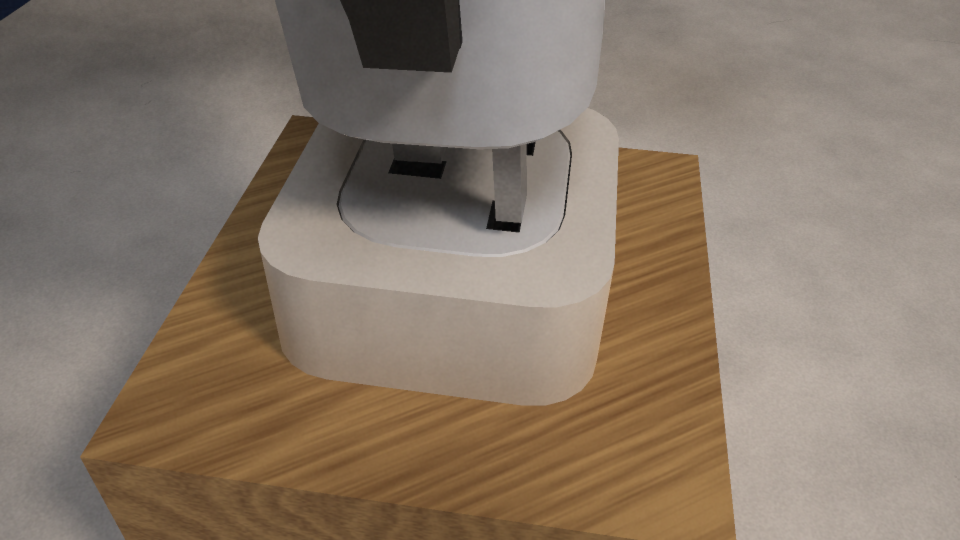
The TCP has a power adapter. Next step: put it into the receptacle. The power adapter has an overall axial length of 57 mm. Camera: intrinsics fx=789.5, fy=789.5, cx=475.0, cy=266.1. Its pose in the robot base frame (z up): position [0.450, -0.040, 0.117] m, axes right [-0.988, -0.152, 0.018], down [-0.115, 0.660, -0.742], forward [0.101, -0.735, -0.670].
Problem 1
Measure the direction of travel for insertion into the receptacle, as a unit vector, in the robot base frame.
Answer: [0.00, 0.00, -1.00]

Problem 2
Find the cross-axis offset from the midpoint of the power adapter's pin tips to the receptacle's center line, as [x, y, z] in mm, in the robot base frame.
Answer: [1.4, -3.7, 0.0]

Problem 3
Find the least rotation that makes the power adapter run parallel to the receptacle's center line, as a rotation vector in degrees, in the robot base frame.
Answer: [7, -3, 0]

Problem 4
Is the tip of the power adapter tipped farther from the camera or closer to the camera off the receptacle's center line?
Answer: farther

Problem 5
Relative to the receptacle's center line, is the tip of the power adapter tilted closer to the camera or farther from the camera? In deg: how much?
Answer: 6° farther

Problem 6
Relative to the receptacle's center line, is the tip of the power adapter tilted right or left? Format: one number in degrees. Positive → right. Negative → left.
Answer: 4

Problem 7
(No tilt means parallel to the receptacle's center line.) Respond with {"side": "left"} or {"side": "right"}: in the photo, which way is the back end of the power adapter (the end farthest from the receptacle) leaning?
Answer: {"side": "left"}

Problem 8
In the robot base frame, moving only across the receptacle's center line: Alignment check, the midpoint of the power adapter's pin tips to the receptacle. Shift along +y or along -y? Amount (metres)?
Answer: 0.004 m -y

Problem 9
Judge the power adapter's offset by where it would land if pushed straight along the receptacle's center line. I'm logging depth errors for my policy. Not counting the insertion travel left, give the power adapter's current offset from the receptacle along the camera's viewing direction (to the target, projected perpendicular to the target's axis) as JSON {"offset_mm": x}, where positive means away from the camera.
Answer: {"offset_mm": -4}
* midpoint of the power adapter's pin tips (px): (464,159)
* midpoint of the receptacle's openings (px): (459,171)
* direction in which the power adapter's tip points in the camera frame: [0.06, 0.66, 0.75]
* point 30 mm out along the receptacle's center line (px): (460,6)
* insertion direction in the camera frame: [-0.02, 0.74, 0.67]
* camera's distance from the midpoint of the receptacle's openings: 13.9 cm
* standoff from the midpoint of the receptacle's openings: 0.005 m
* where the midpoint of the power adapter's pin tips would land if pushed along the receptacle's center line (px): (464,184)
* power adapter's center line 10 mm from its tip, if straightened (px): (465,106)
